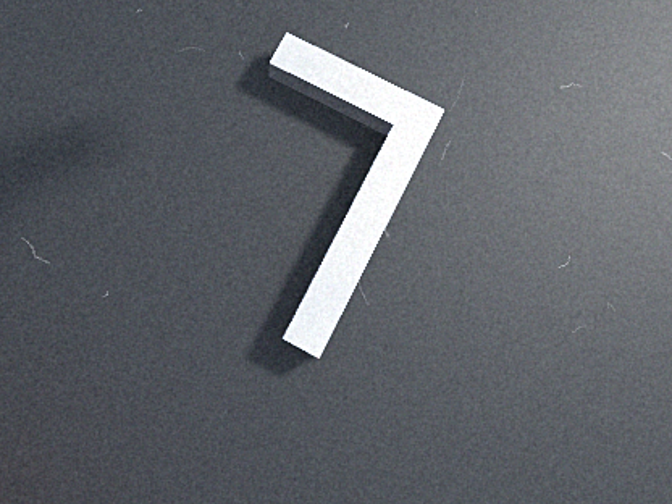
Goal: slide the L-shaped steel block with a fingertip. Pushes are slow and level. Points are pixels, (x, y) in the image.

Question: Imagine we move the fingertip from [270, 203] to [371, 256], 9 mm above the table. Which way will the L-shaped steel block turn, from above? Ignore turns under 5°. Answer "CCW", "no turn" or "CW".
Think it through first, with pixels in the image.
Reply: In the image, it goes mostly right.
The center of mass is at [354, 174].
The push's line passes below the center of mass.
Pushing right, below the center of mass, turns it counterclockwise.
Answer: CCW
